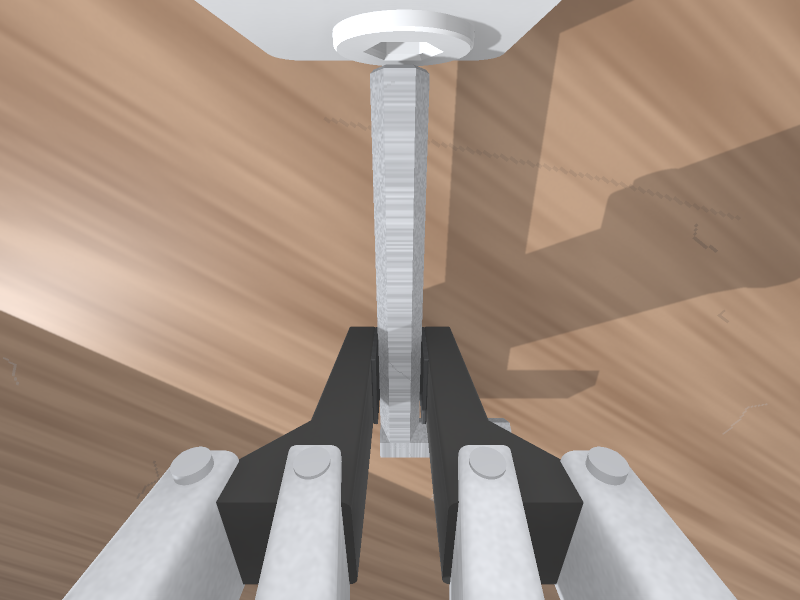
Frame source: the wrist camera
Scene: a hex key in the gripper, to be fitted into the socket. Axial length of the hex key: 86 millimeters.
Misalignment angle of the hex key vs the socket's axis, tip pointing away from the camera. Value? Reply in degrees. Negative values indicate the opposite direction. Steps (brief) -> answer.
If it were straight, the hex key would be seen about 80° from end-on
It's seen about 80° from end-on
Its tail end leans 80 - 80 = 0°
Final answer: 0
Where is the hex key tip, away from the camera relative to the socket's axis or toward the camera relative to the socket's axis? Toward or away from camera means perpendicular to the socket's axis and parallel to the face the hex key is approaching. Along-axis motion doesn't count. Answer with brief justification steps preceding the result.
Tip at [399, 69], socket at [403, 51]
Gap along the axis ≈ 1.5 mm
Pushed straight in, it lands at [399, 58]
Its miss has a component of 6.4 px away from the camera
Scale that way ≈ 1.59 px/mm
Offset = 6.4 / 1.59 = 4.0 mm
Final answer: away
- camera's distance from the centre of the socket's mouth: 6.5 cm
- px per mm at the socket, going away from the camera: 1.7
